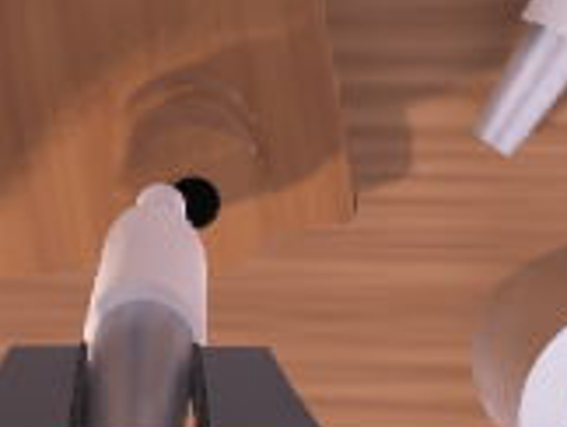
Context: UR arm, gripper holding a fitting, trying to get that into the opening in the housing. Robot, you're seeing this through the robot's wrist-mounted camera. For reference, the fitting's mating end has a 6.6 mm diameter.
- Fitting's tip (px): [160, 206]

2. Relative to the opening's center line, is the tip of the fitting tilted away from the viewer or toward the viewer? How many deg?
Toward, 4°

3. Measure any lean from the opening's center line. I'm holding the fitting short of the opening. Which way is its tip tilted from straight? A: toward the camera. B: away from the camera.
A
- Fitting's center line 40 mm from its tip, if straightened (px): [169, 342]
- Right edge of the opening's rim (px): [219, 200]

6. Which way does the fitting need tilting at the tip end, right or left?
Left

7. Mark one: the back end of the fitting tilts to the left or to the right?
left
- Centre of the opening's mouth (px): [193, 203]
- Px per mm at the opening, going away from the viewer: 7.3
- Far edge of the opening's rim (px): [196, 228]
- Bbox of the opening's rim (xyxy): [167, 177, 219, 228]
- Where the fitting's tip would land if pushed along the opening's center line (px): [160, 205]
